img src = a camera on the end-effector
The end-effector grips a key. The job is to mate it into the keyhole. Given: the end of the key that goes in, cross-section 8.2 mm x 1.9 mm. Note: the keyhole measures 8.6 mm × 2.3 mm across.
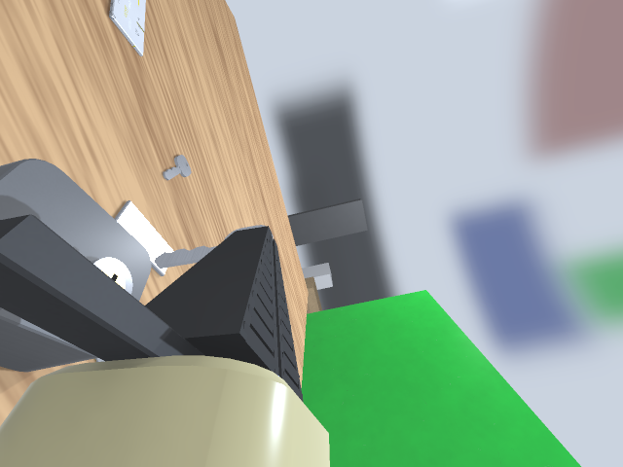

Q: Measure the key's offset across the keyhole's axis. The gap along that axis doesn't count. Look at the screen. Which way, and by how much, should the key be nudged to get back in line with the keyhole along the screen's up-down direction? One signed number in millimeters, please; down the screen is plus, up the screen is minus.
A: +5 mm
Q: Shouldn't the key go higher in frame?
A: No
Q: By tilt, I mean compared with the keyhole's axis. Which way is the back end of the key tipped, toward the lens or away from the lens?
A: Toward the lens
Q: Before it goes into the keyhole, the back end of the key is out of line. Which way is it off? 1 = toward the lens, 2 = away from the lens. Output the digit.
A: 1
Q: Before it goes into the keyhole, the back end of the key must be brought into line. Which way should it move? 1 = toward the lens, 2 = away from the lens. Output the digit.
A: 2
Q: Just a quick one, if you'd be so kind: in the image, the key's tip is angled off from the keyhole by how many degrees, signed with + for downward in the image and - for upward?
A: -3.2°
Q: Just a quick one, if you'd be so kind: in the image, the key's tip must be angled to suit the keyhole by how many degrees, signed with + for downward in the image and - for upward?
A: +3.2°
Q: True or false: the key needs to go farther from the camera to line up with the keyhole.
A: False
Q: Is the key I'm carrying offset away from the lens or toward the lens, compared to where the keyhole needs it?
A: It's offset away from the lens.
